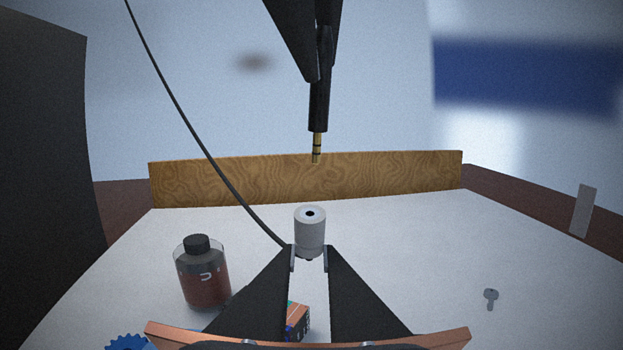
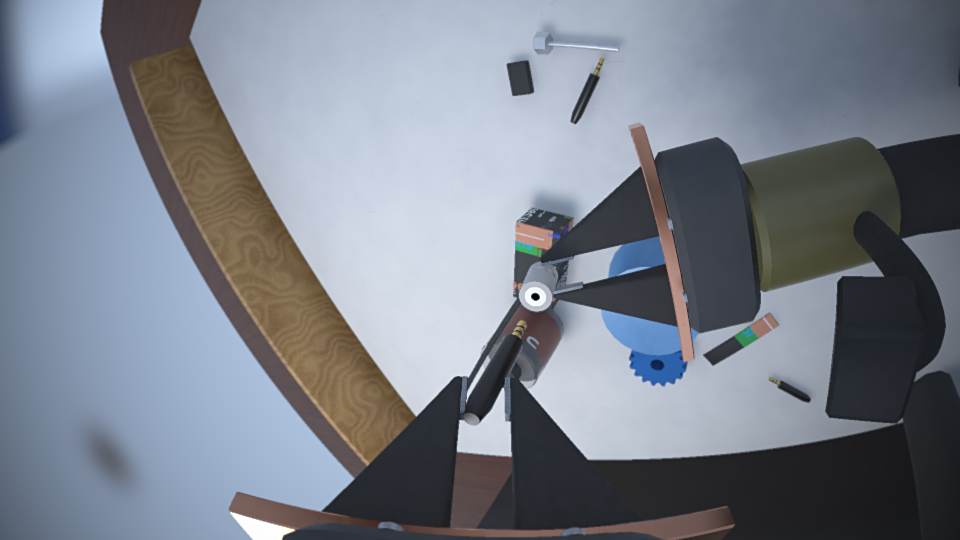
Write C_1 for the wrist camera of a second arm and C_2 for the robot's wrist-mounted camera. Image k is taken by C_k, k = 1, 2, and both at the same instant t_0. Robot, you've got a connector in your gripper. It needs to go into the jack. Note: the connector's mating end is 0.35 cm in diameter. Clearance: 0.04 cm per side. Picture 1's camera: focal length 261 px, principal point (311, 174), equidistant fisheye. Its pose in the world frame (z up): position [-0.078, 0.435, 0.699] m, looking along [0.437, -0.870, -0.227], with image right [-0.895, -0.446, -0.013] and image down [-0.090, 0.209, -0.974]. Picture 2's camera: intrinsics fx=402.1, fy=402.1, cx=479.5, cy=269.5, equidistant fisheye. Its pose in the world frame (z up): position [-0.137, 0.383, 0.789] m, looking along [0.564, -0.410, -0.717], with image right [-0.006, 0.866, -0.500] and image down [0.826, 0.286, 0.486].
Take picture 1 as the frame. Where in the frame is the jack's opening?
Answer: (309, 213)

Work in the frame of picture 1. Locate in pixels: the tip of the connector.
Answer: (315, 163)

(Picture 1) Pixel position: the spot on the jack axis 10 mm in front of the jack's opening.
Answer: (310, 195)

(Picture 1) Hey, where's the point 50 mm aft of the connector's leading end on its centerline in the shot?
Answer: (323, 37)

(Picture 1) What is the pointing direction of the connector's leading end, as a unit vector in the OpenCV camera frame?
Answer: [-0.05, 0.91, 0.42]

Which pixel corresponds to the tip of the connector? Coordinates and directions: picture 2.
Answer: (522, 323)

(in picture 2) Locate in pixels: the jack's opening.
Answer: (535, 296)

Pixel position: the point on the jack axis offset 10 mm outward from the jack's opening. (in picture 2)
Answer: (531, 307)

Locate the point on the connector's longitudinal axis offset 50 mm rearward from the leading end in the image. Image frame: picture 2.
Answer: (476, 409)

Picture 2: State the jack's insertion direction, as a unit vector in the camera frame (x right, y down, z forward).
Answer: [0.28, -0.41, 0.87]

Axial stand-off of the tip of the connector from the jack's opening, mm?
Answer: 25.7 mm

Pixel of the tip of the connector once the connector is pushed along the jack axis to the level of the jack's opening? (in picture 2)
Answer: (534, 293)

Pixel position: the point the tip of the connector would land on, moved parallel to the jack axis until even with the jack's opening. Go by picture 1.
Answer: (314, 213)

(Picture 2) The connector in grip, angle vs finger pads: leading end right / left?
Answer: Right

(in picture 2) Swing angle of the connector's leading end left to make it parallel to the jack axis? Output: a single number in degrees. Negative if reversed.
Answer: 4

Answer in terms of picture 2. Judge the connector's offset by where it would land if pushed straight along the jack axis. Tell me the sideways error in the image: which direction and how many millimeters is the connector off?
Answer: Left, 1.1 mm

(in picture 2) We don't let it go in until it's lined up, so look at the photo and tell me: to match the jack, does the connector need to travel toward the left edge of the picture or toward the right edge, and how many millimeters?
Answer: Toward the right edge, 1.1 mm

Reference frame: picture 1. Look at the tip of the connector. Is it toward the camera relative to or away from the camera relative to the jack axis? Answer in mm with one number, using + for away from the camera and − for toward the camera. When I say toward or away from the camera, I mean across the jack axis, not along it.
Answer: 0.0

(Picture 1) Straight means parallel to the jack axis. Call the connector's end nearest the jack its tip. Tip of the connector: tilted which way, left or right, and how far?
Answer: 2° to the left

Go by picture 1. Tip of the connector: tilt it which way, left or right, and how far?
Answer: 2° to the right
